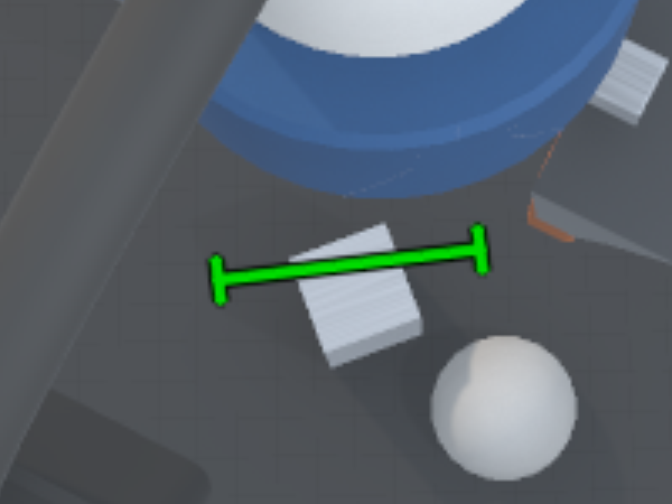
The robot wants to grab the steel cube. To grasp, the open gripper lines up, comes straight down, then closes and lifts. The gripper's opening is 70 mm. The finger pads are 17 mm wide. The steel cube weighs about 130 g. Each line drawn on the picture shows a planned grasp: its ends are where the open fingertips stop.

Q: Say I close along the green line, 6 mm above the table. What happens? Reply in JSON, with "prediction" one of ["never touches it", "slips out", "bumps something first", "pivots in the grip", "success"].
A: {"prediction": "success"}
